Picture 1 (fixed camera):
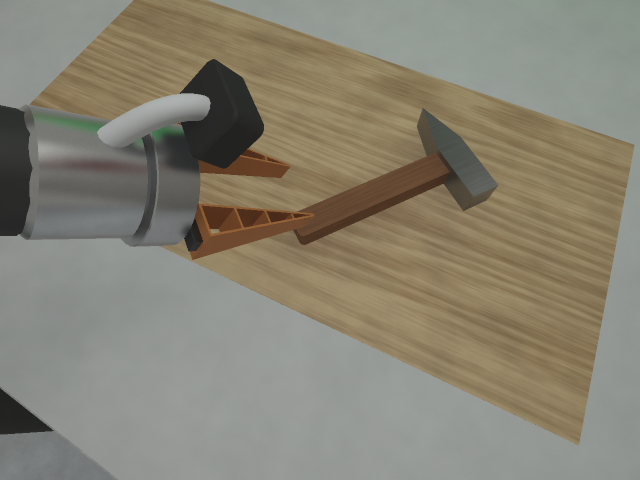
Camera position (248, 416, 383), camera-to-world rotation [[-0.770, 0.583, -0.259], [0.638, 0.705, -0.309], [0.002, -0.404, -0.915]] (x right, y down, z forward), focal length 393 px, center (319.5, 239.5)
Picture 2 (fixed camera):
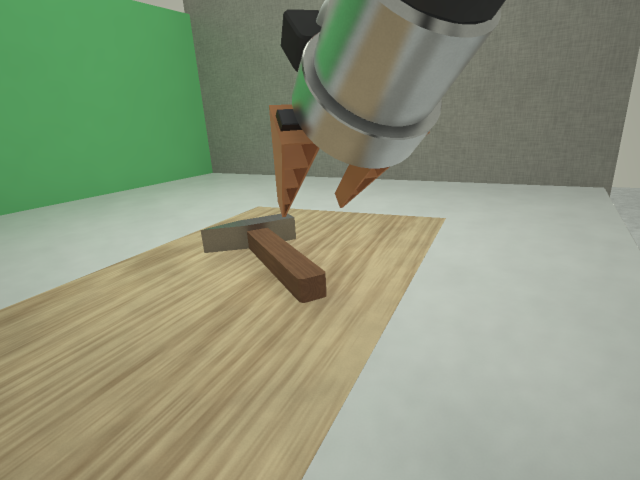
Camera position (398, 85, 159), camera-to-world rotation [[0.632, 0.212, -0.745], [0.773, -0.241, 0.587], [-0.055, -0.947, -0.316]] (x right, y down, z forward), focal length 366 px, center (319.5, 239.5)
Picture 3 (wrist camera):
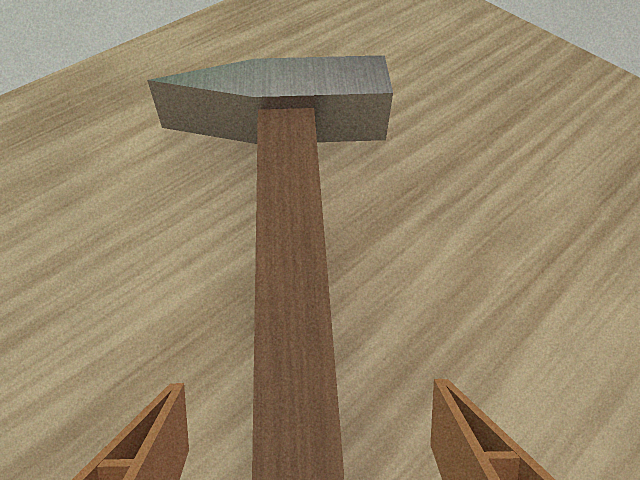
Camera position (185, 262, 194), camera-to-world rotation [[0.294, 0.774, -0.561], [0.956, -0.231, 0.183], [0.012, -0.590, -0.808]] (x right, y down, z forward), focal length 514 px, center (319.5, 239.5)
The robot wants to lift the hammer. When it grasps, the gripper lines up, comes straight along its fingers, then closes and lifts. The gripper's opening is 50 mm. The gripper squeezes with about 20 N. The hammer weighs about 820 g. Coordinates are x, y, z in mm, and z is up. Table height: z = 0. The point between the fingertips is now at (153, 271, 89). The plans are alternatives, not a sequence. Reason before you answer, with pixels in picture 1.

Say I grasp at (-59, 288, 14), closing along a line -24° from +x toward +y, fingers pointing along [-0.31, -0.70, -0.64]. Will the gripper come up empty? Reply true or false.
Open fingertips: (432, 141) and (472, 132)
Their height above the table: 14 mm
Way in: a finger hits the hammer at (448, 154).
Answer: true

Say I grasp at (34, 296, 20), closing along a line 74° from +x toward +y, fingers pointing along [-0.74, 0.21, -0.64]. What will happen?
Open fingertips: (390, 164) and (412, 200)
Their height above the table: 20 mm
Way in: clear.
The fingers overlap it by 14 mm from their tips.
Width at the pads: 28 mm
Once gripped, the pads press on it head-on.
Weight: about 820 g
Center of mass: (447, 166)
That's more twist than the pads can resist.
Answer: It swings in the fingers, since they grip too far from its center of mass.

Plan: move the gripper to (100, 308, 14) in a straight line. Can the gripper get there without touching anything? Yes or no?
Path of the gripper's tip: (296, 195) to (362, 227)
Height above the table: 89 mm to 14 mm
After 79 mm, a finger hits the hammer at (335, 204).
Answer: No
